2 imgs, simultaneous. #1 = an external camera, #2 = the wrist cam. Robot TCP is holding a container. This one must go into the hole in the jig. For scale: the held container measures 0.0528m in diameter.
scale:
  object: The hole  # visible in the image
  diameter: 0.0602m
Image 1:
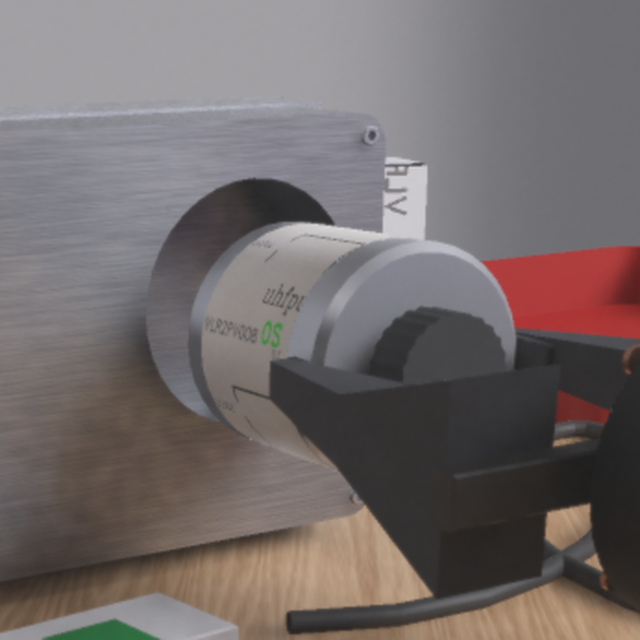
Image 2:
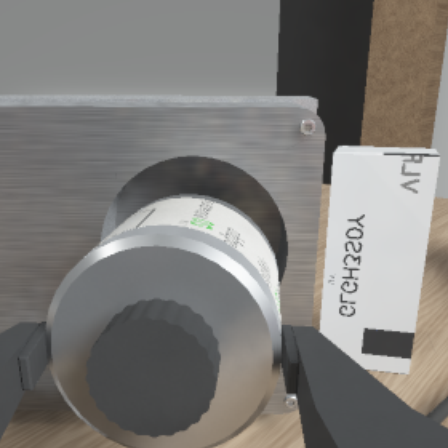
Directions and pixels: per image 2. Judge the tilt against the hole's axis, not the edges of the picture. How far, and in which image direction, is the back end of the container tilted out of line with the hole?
4.0° to the left

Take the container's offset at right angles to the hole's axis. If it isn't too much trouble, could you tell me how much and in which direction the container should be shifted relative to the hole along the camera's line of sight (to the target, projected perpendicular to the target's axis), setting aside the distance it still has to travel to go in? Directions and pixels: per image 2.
5.1 mm toward the camera

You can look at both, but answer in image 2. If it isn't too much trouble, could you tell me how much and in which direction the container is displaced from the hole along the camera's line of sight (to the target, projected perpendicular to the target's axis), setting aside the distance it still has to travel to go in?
5.1 mm away from the camera

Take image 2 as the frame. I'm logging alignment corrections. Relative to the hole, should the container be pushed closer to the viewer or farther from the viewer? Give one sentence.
It should be pushed closer to the viewer.
